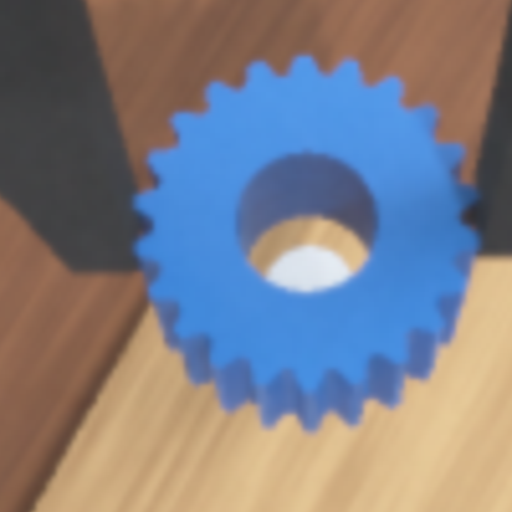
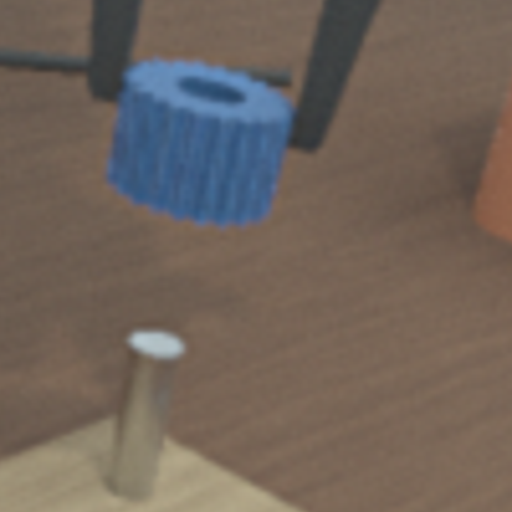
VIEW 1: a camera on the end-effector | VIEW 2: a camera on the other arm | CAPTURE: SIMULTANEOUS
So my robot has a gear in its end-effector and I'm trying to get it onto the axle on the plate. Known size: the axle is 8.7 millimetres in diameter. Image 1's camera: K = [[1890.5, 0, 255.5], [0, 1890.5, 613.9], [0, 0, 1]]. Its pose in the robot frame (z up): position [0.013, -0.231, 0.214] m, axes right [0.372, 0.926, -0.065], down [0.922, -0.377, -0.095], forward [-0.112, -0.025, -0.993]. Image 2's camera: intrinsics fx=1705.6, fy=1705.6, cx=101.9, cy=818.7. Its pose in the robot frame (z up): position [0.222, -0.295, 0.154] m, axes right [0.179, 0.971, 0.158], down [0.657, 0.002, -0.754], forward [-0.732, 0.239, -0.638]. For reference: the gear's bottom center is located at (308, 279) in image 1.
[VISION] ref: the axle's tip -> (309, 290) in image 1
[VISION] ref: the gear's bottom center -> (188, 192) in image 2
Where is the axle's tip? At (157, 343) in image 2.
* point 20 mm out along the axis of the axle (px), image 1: (300, 229)
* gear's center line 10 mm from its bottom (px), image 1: (307, 242)
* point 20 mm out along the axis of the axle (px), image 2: (179, 225)
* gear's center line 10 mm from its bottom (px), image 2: (203, 125)
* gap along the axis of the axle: 27.7 mm
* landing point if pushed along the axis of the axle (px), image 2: (155, 361)
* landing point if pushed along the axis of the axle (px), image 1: (319, 357)
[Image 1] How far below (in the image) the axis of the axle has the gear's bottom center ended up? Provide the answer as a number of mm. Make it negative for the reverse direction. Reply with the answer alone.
6.6
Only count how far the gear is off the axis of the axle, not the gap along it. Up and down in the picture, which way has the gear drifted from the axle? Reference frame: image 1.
Down
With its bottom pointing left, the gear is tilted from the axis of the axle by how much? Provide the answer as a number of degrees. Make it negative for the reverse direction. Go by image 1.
2
